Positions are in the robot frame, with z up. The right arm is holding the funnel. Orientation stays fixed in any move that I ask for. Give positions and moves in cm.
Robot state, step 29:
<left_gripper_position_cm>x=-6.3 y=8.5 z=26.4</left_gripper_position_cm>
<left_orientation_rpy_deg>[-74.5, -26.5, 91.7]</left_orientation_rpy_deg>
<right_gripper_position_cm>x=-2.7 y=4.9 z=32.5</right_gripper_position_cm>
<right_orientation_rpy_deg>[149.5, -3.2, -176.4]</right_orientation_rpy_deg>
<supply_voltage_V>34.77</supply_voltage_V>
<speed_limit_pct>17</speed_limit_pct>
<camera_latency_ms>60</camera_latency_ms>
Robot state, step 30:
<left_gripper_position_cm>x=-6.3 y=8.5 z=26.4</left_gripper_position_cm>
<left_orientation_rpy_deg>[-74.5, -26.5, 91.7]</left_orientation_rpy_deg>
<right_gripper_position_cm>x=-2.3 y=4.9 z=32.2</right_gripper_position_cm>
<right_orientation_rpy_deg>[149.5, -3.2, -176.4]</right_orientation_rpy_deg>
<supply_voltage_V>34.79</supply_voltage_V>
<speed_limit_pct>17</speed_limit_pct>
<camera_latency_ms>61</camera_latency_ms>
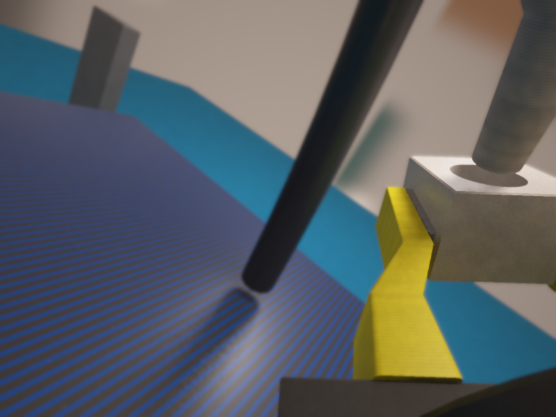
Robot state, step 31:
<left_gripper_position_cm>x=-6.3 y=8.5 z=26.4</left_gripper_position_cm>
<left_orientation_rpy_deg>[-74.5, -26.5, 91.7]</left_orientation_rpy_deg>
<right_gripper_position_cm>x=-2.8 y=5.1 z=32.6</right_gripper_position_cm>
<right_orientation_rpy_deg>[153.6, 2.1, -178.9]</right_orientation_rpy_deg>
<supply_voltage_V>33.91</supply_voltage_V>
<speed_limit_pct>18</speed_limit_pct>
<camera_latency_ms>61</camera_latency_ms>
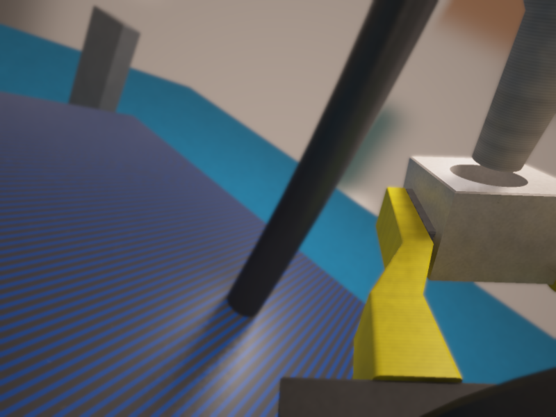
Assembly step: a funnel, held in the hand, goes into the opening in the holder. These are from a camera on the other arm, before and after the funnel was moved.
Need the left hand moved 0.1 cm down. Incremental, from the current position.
x=0.0 y=0.0 z=-0.1
